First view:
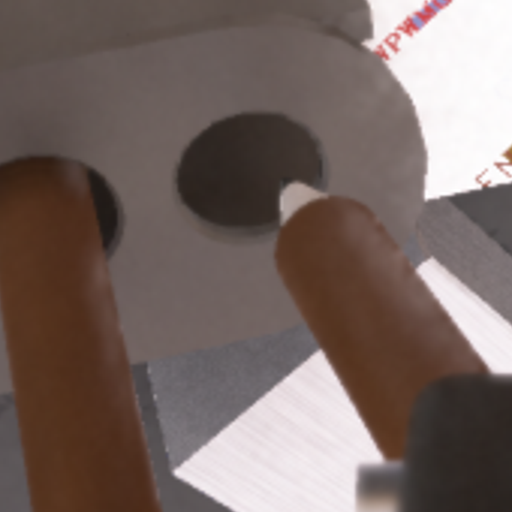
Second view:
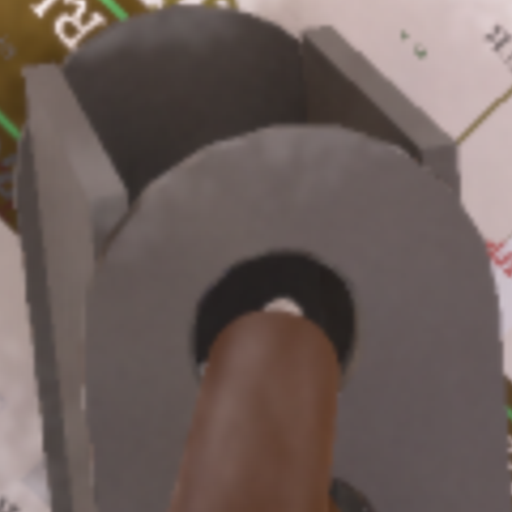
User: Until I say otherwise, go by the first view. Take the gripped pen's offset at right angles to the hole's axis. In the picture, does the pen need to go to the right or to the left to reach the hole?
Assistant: It needs to go to the left.
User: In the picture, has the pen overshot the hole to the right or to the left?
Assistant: It has overshot to the right.
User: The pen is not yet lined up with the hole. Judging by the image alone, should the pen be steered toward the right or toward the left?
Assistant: Toward the left
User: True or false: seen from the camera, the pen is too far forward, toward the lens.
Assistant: False
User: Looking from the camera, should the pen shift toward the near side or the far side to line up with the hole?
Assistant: Near side
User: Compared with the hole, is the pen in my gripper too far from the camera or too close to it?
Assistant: It's too far from the camera.
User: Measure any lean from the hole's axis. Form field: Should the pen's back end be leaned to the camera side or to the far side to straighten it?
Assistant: The back end should be leaned 15° to the far side.
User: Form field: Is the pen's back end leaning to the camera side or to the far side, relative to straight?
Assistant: The back end leans 15° to the camera side.
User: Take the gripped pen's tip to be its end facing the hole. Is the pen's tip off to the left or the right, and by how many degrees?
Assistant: The left, 5°
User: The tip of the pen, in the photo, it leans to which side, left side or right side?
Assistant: left
